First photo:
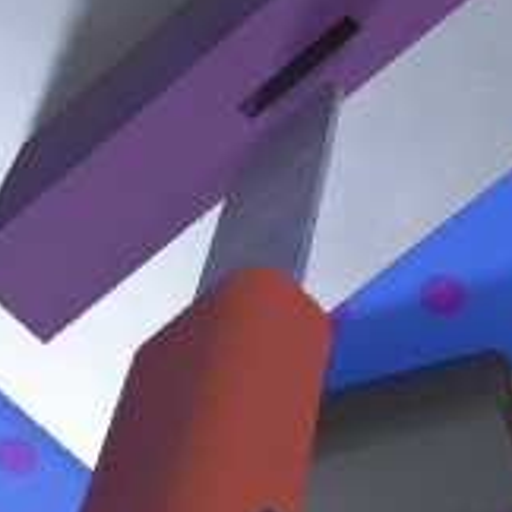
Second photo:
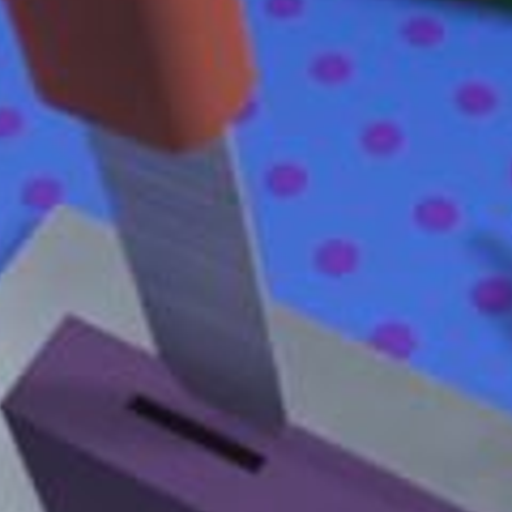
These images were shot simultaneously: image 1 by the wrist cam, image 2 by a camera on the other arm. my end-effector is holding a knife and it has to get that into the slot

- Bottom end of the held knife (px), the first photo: (293, 111)
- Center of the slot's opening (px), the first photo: (298, 68)
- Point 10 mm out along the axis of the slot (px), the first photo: (290, 97)
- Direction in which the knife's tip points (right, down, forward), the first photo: [0.00, -0.42, 0.91]
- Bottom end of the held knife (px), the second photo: (233, 415)
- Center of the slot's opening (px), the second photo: (195, 432)
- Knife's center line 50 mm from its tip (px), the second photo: (172, 194)
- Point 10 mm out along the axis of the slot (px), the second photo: (187, 396)
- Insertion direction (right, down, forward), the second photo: [0.03, 0.39, 0.92]
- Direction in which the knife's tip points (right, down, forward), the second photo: [0.08, 0.39, 0.92]
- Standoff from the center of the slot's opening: 2.7 mm
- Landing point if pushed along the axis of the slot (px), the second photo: (234, 424)
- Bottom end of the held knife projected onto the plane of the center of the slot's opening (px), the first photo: (295, 103)

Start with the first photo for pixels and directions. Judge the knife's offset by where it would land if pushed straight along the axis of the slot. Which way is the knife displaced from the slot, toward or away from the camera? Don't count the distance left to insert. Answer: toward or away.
away

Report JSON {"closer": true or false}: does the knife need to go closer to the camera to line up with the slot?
{"closer": true}

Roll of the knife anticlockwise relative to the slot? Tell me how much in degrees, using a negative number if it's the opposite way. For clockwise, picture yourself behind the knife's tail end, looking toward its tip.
0.3

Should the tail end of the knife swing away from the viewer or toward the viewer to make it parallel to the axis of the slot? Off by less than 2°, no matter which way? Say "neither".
Away
